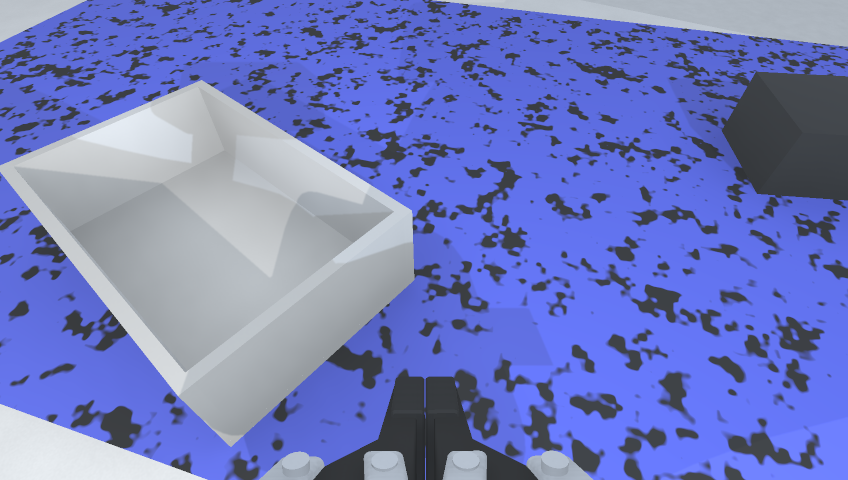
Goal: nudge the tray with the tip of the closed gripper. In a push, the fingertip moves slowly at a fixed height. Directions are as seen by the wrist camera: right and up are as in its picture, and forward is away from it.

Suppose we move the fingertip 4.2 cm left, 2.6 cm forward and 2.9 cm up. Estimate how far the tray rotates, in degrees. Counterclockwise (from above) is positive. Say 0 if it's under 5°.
0
